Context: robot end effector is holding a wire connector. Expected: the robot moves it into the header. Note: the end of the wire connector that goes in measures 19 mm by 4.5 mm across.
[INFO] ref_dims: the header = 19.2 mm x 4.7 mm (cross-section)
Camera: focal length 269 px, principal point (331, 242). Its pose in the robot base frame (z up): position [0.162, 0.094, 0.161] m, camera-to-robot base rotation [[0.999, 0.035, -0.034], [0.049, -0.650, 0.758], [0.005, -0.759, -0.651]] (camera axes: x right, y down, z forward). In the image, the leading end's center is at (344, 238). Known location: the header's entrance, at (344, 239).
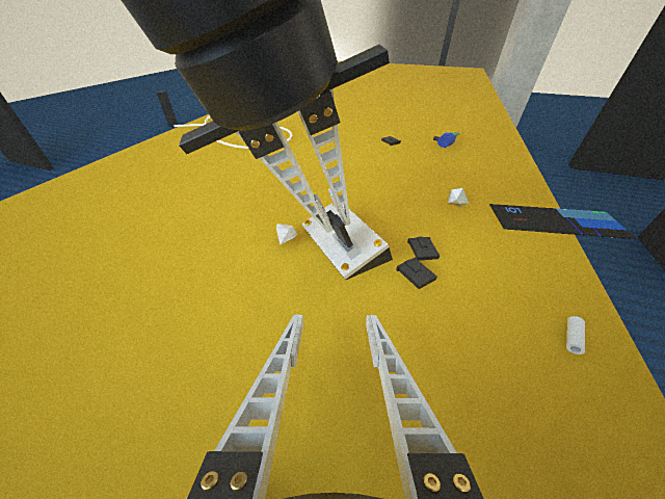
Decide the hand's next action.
It's lined up and straight, so push it straight in.

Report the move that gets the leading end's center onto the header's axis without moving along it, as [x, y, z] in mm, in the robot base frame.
[0.0, 0.0, 0.0]

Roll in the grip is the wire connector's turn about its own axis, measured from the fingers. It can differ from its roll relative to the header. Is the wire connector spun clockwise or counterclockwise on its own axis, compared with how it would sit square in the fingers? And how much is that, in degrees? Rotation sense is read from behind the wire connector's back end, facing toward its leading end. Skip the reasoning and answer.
Counterclockwise, 19.8°

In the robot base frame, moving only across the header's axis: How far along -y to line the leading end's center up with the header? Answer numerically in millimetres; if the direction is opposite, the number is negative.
0.0

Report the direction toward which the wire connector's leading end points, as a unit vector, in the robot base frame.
[0.32, 0.19, -0.93]

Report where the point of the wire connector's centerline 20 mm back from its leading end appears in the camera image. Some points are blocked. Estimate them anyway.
(336, 222)

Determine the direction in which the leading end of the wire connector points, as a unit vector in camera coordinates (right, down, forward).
[0.33, 0.59, 0.74]

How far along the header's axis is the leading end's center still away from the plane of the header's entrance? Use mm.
1.0 mm

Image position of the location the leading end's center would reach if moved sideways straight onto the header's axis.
(344, 238)

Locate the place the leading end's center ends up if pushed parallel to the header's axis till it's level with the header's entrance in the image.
(344, 239)
